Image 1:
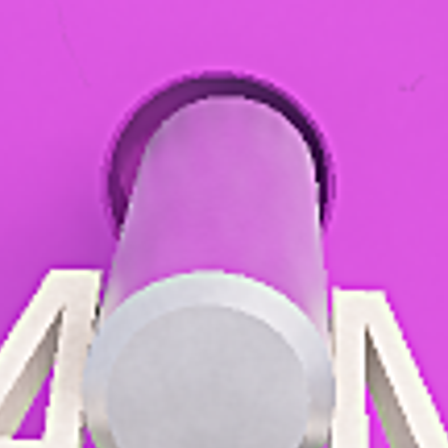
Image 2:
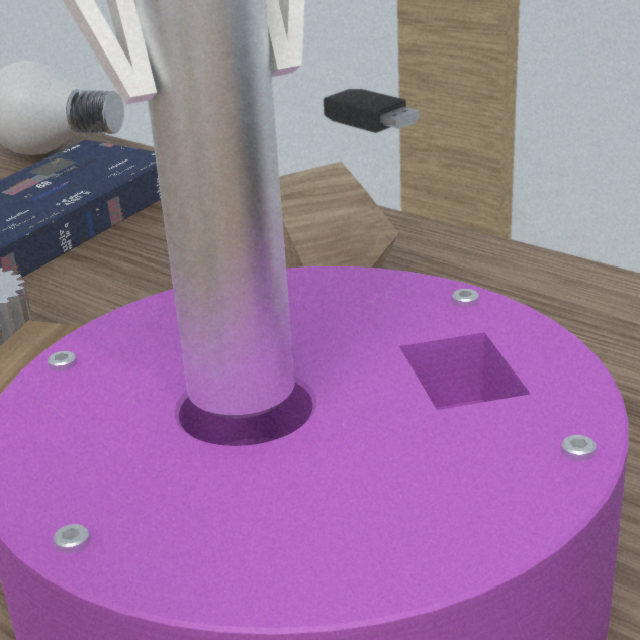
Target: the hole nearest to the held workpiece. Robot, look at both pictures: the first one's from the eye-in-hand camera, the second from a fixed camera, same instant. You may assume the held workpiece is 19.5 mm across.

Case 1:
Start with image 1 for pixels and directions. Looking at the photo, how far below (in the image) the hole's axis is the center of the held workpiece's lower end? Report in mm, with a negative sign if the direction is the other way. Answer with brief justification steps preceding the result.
Tip at x=227, y=180, hole at x=218, y=187
Gap along the axis ≈ 3.5 mm
Pushed straight in, it lands at x=227, y=173
Its miss has a component of 13.9 px up in the image
Scale that way ≈ 8.72 px/mm
Offset = 13.9 / 8.72 = 1.6 mm
Final answer: -1.6

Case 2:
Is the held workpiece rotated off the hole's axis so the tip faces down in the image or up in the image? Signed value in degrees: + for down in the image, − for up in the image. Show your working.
Tip at x=227, y=180
50 mm back along its center line: x=216, y=306
If it were straight, that would be at x=217, y=307
The difference has a component of 0.9 px up in the image
At about 10.95 px/mm, that's 0.9 / 10.95 = 0.1 mm
Its back end leans asin(0.1 / 50) = 0° that way
Final answer: 0

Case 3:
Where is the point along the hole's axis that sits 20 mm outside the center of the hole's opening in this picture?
x=214, y=231

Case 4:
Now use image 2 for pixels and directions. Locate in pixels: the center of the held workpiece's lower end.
x=241, y=394

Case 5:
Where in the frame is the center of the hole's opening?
x=245, y=405

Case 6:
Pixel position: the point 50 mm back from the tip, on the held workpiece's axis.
x=213, y=128

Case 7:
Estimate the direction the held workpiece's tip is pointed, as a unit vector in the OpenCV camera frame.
[0.07, 0.85, 0.52]

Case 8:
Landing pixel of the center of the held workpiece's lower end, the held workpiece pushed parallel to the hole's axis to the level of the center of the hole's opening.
x=243, y=410
